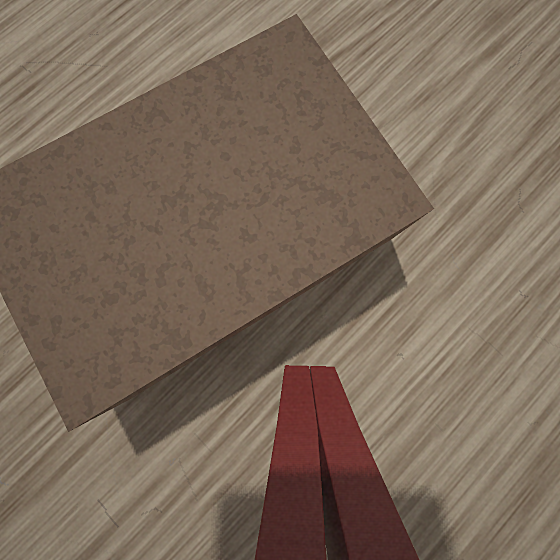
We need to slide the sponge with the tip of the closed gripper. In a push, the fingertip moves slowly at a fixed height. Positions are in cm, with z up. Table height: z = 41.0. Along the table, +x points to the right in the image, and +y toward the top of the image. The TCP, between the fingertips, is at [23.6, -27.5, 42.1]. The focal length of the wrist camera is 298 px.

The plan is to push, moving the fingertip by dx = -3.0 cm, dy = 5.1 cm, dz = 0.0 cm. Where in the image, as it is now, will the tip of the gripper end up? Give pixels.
[215, 226]

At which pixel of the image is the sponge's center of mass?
[207, 220]

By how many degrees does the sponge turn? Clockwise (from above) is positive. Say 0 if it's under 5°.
0
